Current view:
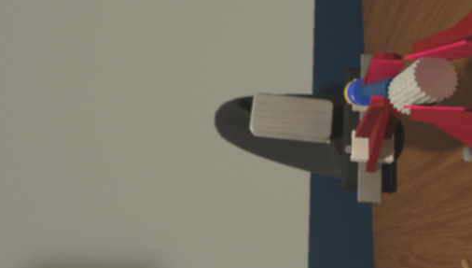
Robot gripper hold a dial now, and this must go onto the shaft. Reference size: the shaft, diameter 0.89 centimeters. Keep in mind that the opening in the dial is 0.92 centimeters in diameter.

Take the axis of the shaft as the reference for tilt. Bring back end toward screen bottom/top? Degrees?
Toward screen bottom, 14°
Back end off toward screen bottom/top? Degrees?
Toward screen top, 14°
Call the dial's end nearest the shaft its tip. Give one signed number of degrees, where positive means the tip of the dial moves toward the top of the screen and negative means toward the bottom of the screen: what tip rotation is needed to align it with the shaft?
14
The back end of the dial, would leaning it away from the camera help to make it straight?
No
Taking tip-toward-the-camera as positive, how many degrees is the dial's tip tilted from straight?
10 degrees
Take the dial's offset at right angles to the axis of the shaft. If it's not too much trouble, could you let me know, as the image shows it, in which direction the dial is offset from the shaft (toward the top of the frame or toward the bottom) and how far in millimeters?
Toward the bottom of the frame, 2.9 mm
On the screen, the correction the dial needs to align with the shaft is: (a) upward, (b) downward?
(a) upward
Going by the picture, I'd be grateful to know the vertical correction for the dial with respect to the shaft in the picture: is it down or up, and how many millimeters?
Up, 2.9 mm
